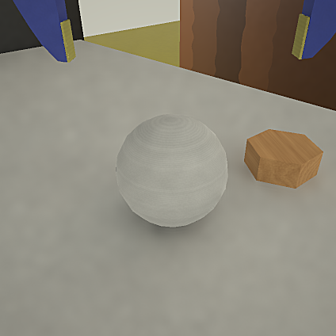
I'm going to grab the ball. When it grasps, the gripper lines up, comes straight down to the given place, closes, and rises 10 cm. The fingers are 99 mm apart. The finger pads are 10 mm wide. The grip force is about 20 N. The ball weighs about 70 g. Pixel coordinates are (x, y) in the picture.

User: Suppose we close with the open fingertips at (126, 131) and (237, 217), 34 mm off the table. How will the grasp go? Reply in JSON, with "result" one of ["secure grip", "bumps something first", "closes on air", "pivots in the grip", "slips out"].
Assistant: {"result": "secure grip"}
